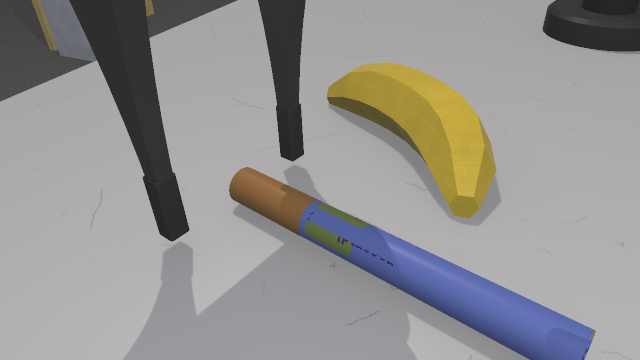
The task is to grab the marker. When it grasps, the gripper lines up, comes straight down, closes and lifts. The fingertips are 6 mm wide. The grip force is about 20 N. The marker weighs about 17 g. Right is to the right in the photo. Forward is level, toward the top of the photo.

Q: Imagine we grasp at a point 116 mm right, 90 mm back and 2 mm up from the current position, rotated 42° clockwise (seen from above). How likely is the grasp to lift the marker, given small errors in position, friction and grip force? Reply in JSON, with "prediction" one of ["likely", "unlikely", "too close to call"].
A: {"prediction": "unlikely"}
